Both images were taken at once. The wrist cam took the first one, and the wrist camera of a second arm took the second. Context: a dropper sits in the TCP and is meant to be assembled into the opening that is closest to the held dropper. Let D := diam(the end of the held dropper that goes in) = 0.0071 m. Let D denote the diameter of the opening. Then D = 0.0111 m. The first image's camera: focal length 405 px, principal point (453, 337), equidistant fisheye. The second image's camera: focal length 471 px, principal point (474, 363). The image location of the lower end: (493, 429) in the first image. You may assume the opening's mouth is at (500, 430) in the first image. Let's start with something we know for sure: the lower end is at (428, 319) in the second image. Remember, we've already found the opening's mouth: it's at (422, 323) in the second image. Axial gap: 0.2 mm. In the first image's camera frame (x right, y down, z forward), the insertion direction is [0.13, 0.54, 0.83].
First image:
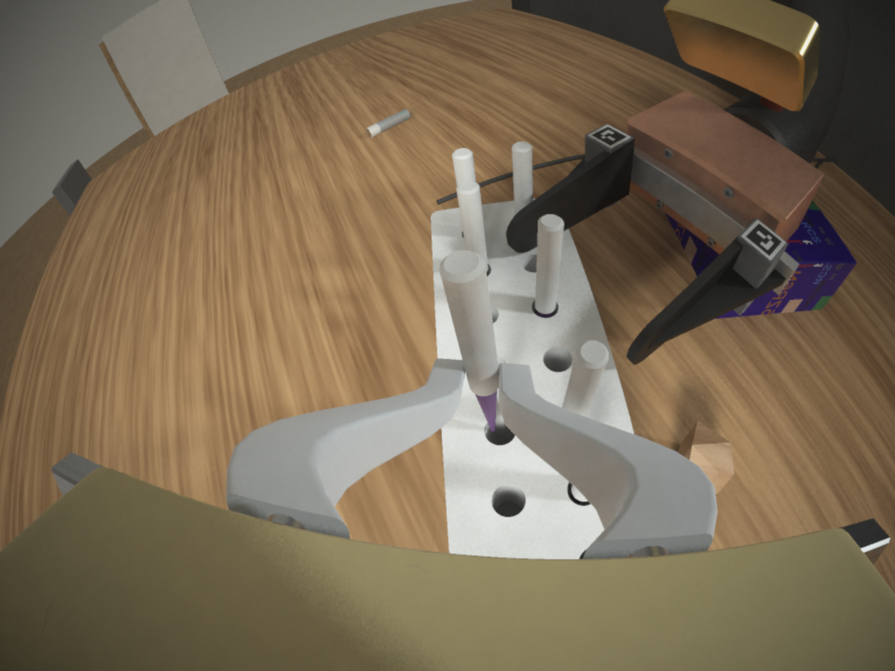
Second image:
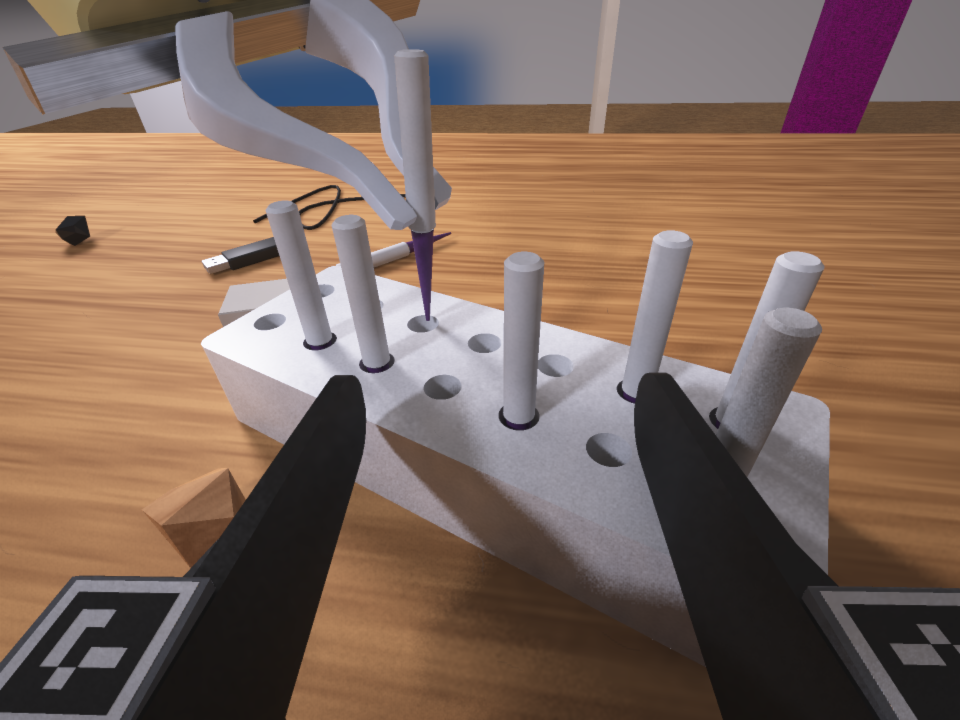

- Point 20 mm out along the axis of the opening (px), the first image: (498, 407)
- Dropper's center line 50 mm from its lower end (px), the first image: (478, 349)
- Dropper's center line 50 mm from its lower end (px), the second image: (418, 171)
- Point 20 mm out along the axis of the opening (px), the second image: (416, 271)
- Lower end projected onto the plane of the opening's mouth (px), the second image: (428, 320)
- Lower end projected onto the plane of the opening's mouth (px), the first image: (493, 430)
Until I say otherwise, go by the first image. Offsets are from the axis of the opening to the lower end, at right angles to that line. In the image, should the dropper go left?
No
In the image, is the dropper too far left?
Yes
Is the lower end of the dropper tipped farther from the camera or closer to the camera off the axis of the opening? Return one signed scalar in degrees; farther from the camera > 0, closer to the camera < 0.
-2
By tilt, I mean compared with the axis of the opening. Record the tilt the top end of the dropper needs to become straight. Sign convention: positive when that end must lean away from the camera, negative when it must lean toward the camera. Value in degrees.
-2°
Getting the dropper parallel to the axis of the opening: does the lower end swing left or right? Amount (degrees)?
Left, 1 degree
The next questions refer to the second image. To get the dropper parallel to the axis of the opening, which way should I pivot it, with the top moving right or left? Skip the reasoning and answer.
Left
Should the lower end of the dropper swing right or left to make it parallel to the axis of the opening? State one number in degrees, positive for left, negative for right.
-2
